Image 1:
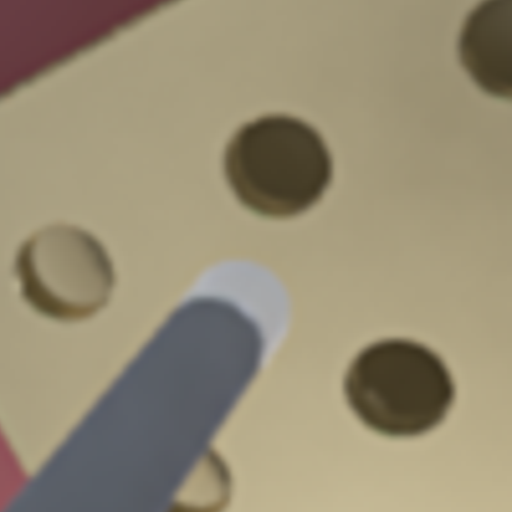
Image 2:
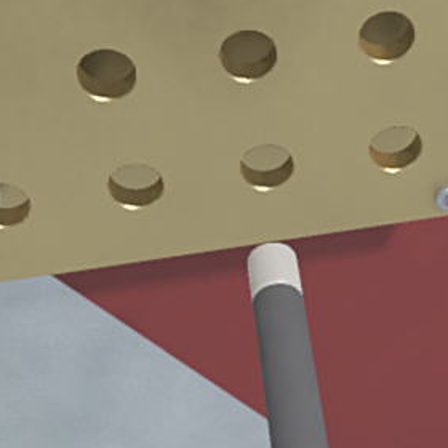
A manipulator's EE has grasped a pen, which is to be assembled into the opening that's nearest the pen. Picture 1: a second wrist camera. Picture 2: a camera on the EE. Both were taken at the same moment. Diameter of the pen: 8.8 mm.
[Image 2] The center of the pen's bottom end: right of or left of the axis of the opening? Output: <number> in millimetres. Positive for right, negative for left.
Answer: -1.6
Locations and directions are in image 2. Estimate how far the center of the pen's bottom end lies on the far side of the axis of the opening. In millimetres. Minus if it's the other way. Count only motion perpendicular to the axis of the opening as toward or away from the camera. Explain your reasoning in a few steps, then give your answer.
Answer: Image 2: leading end at (271, 257), opening at (267, 167)
Image 1: leading end at (242, 305), opening at (276, 166)
Let g be the gap along the axis, d the offset away from image 2's camera, and s the offset to the right in image 2
s ≈ -1.6 mm
In image 2 it looks 16.1 mm out along the axis: 0.6 g + 0.8 d = 16.1
In image 1 it looks 5.4 mm across the axis (right is positive): -0.91 d - 0.41 s = 5.4
Solving: g = 33.8 mm, d = -5.2 mm
=> -5.2
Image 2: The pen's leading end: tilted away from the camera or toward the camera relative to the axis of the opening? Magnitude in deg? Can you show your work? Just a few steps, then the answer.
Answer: Leading end at (271, 257)
30 mm back along its center line: (289, 377)
If it were straight, that would be at (287, 377)
The difference has a component of 0.9 px away from the camera
At about 4.21 px/mm, that's 0.9 / 4.21 = 0.2 mm
Its rear end leans asin(0.2 / 30) = 0° that way
=> 0°
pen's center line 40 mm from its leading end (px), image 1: (113, 476)
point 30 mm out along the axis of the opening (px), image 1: (209, 248)
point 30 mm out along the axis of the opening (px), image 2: (281, 264)
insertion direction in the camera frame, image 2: [-0.18, -0.68, 0.71]
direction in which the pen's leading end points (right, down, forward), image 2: [-0.19, -0.68, 0.71]
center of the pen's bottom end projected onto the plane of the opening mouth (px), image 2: (256, 147)
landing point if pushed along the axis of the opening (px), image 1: (314, 205)
